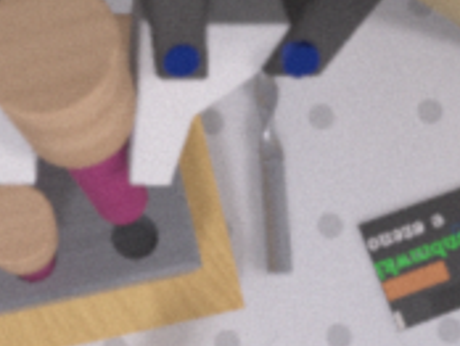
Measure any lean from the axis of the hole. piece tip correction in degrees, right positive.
-10

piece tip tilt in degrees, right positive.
10

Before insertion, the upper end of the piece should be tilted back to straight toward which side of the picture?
Right

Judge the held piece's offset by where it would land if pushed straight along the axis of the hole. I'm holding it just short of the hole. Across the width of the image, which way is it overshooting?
To the left.

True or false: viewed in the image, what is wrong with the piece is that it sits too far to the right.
False
